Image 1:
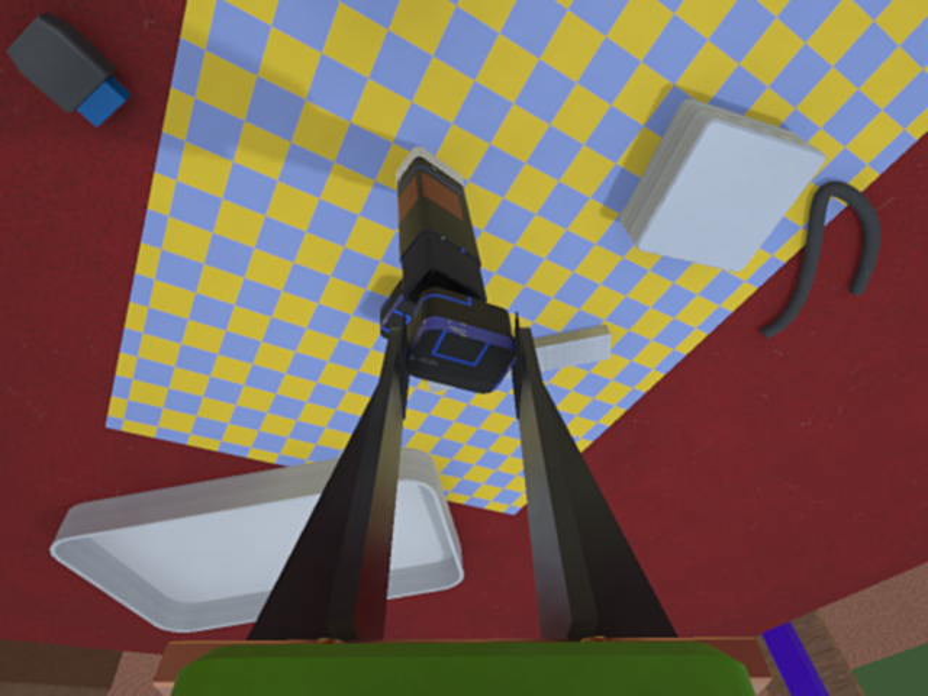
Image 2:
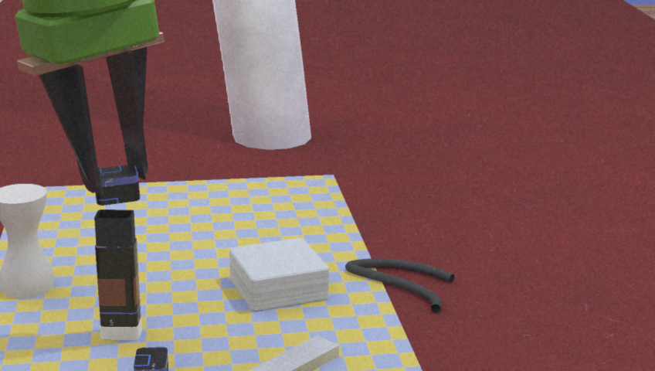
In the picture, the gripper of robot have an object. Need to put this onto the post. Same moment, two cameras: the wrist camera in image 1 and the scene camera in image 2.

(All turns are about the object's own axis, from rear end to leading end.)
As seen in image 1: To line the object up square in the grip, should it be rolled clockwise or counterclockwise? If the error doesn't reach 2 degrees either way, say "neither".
counterclockwise

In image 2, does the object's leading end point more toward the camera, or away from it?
away

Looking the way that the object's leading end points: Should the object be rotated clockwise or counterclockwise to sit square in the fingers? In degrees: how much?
counterclockwise, 23 degrees
